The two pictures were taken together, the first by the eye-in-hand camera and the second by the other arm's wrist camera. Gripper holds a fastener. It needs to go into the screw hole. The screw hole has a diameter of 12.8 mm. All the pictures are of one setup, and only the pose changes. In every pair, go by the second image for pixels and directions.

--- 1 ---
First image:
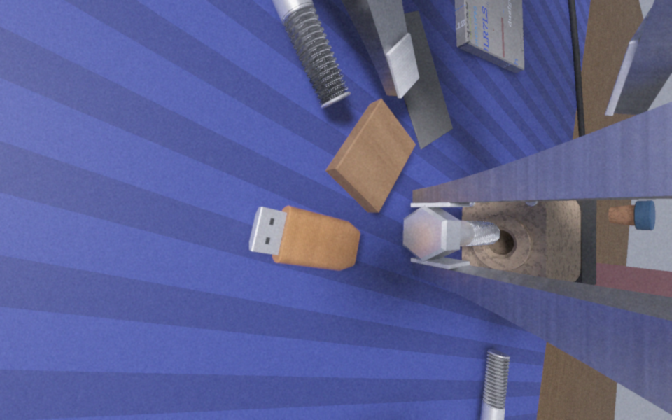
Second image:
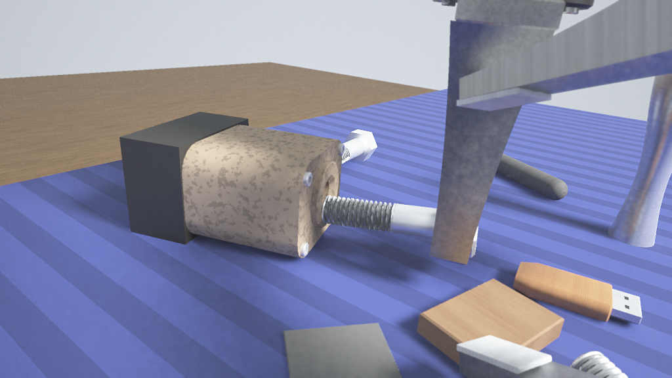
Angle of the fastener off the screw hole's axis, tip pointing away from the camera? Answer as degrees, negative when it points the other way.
+4

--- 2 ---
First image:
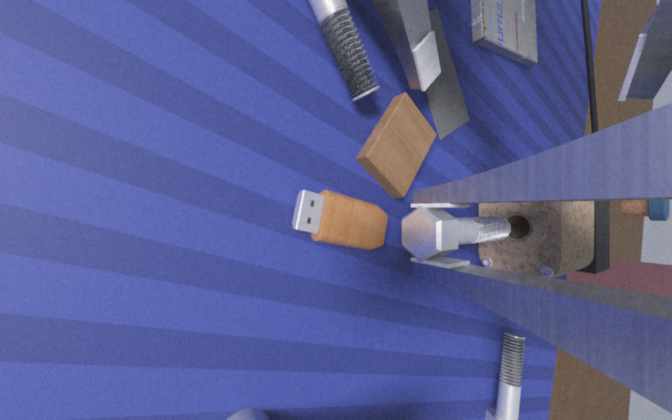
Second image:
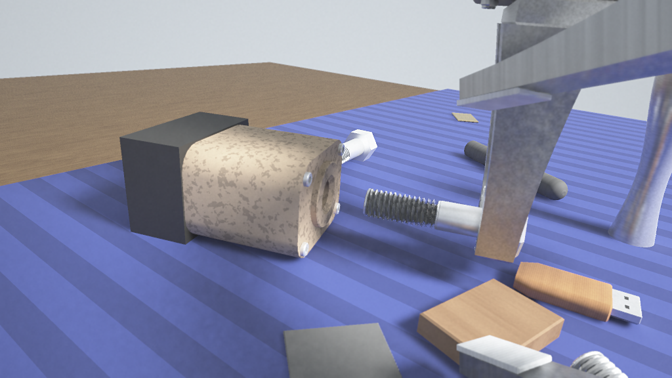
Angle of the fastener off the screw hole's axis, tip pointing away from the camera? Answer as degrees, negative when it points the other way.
0

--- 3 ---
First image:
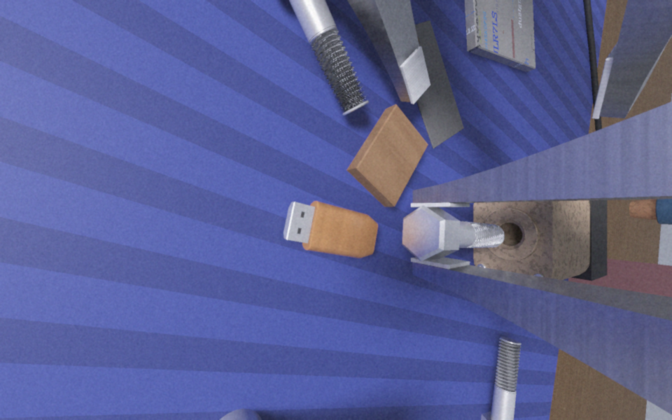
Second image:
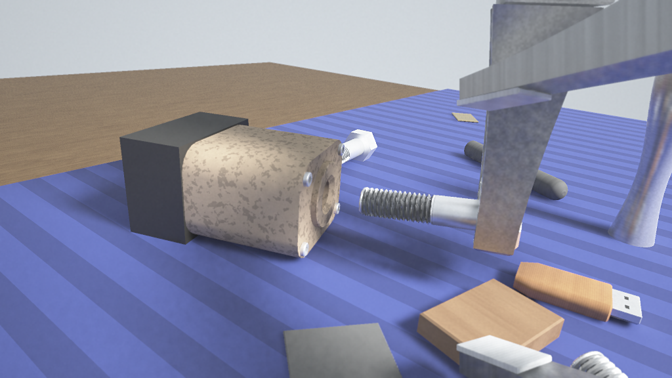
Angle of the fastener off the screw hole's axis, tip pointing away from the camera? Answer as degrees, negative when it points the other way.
+6
